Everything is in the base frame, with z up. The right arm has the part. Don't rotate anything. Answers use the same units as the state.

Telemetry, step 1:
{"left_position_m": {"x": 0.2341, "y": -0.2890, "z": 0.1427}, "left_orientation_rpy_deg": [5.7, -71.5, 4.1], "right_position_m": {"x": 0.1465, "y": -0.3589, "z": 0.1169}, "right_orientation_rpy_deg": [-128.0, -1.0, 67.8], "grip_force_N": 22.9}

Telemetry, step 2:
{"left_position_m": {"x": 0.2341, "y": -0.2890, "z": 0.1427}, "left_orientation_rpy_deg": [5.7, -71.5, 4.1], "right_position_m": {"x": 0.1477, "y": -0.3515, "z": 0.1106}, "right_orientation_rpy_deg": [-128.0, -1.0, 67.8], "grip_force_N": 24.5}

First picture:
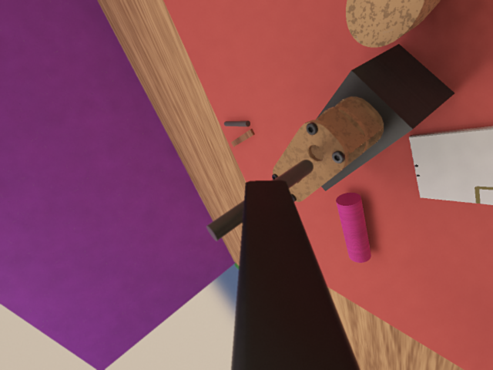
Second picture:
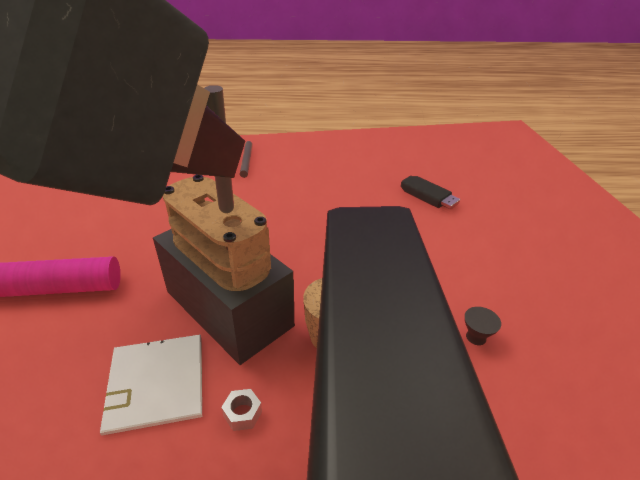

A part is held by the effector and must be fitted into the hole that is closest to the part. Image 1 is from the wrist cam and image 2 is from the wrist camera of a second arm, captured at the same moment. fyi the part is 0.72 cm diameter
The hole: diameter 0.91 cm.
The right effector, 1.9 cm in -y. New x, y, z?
{"x": 0.1477, "y": -0.3705, "z": 0.1106}
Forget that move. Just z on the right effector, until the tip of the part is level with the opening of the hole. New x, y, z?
{"x": 0.1477, "y": -0.3515, "z": 0.1037}
